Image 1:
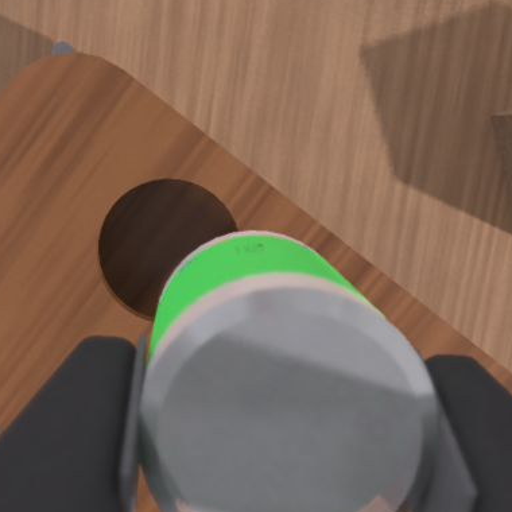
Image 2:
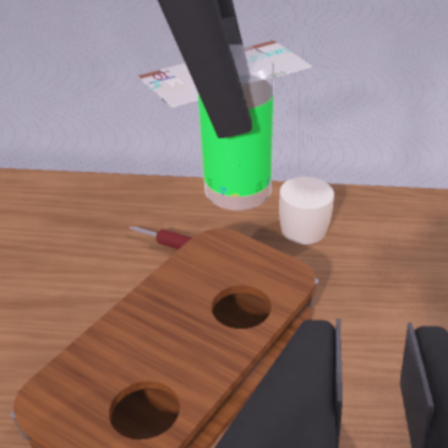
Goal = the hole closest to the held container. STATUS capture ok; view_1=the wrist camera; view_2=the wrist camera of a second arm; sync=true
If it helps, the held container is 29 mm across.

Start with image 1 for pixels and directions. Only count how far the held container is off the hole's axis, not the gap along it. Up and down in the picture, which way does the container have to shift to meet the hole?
Up
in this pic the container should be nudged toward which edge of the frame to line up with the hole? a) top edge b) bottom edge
a
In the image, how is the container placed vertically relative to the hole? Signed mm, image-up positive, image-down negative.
-0.8 mm
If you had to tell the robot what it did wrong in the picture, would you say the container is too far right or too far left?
I'd say it's too far right.
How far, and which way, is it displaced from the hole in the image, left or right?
14.3 mm right
